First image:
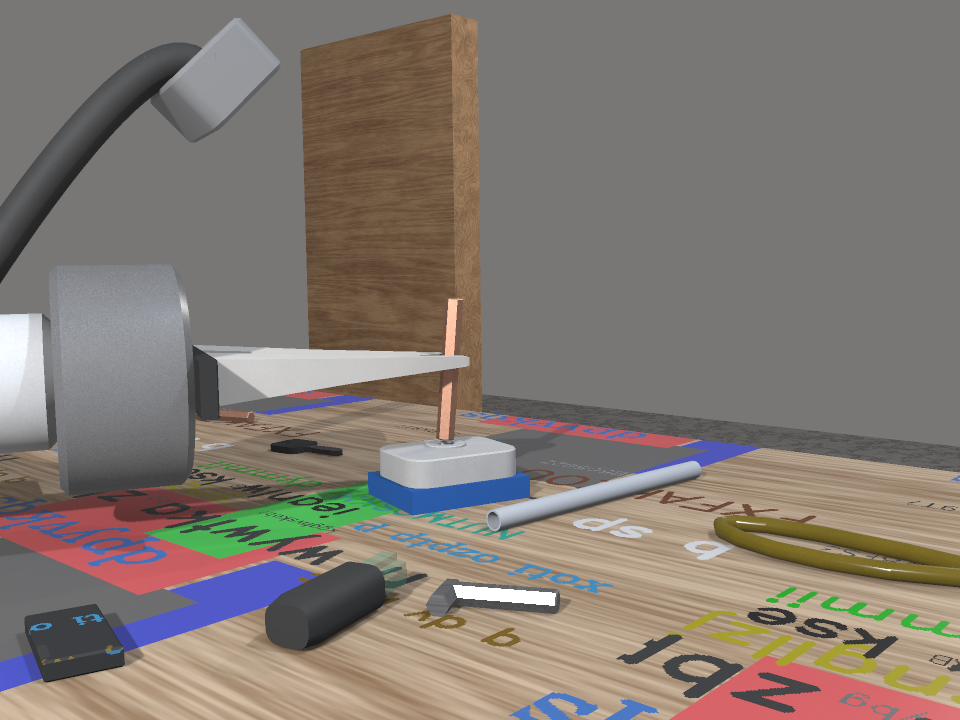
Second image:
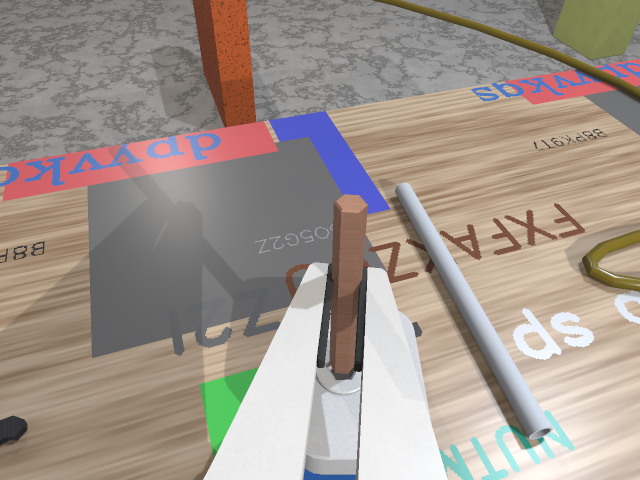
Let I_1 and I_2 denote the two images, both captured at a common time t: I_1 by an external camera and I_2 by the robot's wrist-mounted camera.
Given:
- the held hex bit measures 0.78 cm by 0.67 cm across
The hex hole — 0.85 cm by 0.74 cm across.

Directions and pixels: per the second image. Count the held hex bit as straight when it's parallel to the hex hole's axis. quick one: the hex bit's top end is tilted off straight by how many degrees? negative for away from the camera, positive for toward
-5°
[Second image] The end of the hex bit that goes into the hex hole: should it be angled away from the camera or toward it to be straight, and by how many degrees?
Away from the camera, 5°
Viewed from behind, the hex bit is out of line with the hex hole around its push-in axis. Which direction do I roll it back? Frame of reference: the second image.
Counterclockwise
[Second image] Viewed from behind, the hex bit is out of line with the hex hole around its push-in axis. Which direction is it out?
Clockwise
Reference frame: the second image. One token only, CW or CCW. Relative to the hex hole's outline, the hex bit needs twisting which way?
CCW
